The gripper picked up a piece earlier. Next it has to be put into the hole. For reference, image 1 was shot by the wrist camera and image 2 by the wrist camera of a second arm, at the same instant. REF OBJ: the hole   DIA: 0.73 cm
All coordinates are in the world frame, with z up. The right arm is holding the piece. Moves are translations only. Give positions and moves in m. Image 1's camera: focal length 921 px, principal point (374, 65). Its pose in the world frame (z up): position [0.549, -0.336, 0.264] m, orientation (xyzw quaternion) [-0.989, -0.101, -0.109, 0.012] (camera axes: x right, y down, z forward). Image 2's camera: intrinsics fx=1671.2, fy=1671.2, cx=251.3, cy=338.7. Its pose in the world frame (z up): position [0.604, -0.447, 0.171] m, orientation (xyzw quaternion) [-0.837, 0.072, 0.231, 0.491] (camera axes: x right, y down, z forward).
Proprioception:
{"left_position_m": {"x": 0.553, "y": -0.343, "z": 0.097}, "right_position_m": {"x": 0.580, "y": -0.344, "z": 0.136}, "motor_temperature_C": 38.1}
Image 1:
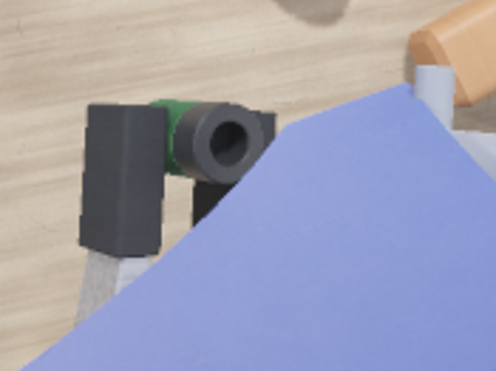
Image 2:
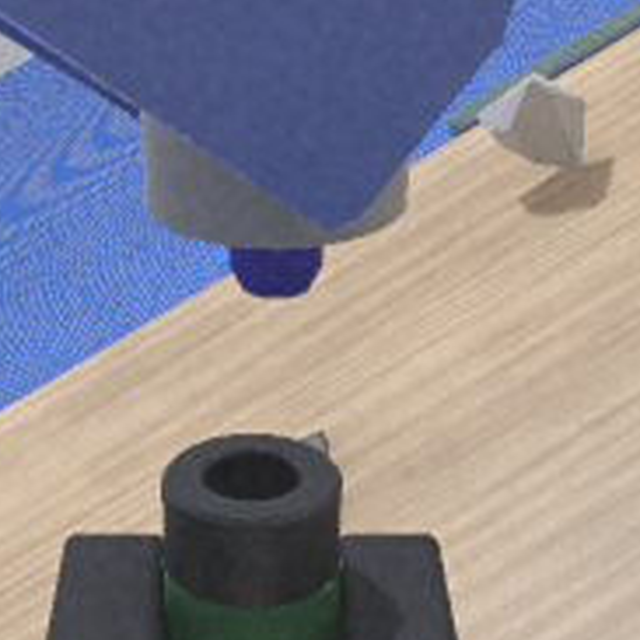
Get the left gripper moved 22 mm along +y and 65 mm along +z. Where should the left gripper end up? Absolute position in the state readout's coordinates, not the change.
{"x": 0.553, "y": -0.321, "z": 0.162}
